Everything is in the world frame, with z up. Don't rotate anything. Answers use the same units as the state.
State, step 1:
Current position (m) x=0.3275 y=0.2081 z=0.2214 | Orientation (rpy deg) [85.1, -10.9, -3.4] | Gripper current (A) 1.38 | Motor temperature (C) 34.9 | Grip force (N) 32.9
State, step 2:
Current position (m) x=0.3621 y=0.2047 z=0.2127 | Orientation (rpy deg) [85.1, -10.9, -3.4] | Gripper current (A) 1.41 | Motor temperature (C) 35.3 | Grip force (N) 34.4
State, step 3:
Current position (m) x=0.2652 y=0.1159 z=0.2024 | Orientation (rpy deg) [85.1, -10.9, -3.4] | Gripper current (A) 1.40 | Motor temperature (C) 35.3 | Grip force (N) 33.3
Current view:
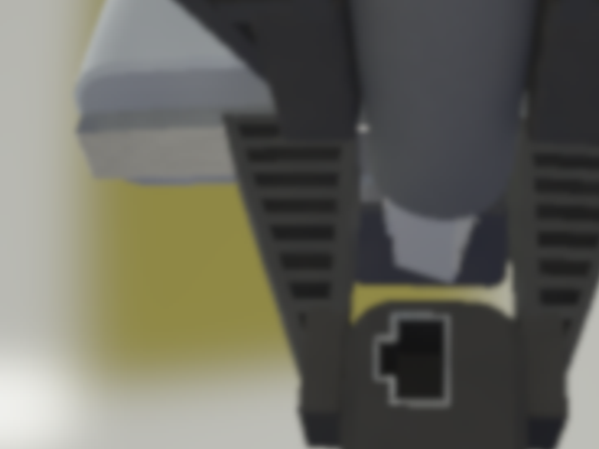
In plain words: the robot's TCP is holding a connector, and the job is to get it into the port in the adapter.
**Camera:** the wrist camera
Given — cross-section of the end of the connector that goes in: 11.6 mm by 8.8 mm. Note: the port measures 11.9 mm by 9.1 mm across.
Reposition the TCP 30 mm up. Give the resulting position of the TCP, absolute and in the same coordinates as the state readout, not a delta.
x=0.2652 y=0.1159 z=0.2324
